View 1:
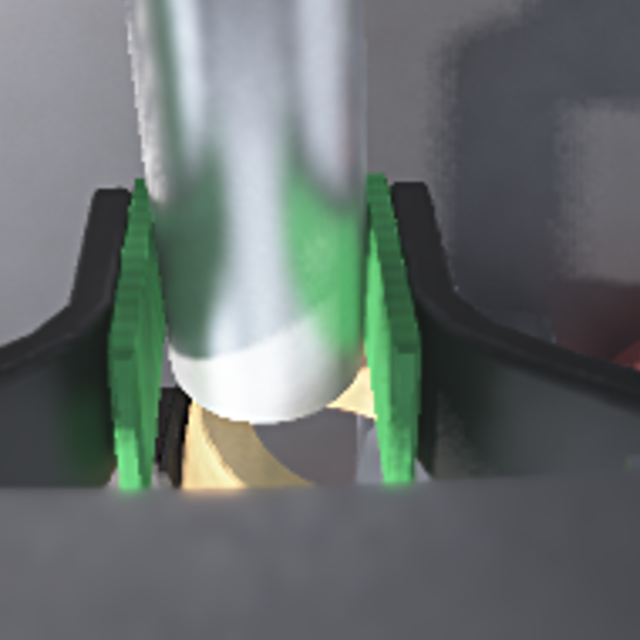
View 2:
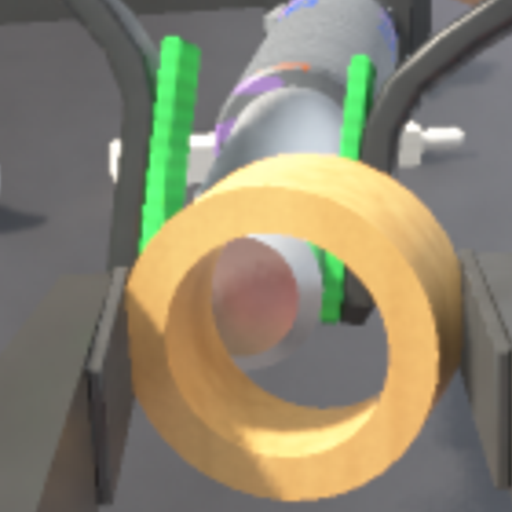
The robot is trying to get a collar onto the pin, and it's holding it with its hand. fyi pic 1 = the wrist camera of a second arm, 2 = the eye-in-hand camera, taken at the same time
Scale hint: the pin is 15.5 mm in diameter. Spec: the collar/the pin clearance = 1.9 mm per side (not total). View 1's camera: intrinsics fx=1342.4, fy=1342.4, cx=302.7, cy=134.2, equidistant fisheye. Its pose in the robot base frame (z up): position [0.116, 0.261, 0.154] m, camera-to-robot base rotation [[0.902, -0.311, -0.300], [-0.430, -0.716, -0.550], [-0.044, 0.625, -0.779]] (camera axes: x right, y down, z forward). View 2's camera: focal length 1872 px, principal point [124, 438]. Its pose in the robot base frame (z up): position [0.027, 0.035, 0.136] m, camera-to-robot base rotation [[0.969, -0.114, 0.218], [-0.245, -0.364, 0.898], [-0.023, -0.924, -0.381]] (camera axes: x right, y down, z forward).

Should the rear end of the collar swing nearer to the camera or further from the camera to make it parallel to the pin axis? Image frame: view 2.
Nearer
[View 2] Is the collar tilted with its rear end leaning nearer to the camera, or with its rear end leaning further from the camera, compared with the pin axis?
Further
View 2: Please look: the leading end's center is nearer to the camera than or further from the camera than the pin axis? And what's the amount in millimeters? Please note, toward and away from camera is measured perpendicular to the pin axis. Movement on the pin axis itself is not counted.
2.7 mm nearer
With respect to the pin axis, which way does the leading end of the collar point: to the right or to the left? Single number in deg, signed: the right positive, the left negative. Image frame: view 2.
11
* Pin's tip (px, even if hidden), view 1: [268, 366]
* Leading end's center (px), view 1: [360, 404]
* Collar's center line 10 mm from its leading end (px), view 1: [337, 476]
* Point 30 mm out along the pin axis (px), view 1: [283, 575]
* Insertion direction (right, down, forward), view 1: [-0.03, -0.80, -0.60]
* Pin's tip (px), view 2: [235, 296]
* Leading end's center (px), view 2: [314, 305]
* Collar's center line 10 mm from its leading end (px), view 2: [281, 340]
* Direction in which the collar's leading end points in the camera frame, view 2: [0.36, -0.35, 0.86]
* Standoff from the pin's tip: 3.8 mm
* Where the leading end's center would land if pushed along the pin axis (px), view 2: [318, 293]
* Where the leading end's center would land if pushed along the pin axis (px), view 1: [360, 372]
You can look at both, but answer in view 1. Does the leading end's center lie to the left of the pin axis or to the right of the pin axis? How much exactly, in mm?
7.4 mm right
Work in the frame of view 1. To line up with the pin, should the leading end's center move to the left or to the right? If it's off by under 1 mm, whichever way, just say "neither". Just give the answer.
Left
